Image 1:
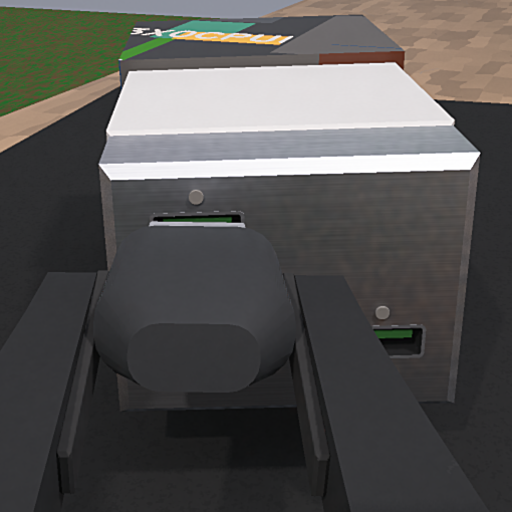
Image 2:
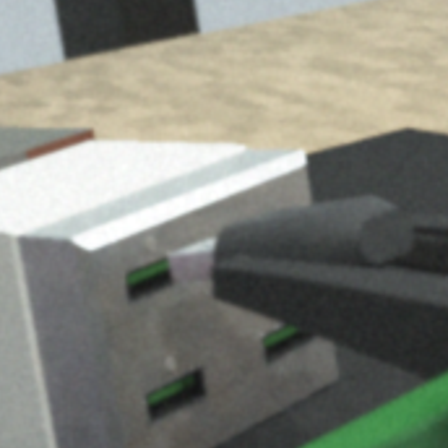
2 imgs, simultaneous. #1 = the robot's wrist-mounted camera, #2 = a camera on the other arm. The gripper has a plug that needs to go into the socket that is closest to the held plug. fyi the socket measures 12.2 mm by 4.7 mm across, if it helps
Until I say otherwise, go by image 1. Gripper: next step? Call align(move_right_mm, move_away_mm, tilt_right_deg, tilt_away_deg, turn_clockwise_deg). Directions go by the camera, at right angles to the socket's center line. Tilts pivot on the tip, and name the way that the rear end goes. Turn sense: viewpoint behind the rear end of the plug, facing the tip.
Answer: align(0.0, 3.3, 0, 9, -3)
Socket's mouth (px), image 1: (197, 230)
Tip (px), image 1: (196, 238)
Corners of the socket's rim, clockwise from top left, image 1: (152, 216), (240, 213), (241, 244), (154, 247)
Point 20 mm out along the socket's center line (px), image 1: (196, 301)
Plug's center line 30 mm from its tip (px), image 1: (194, 328)
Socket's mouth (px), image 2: (155, 276)
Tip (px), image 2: (198, 259)
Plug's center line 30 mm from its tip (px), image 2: (350, 240)
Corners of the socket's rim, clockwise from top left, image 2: (123, 273), (181, 250), (185, 279), (129, 304)
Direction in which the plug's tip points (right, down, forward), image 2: [-0.67, 0.16, 0.73]
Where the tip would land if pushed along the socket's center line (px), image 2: (152, 255)
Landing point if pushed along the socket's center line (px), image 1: (197, 208)
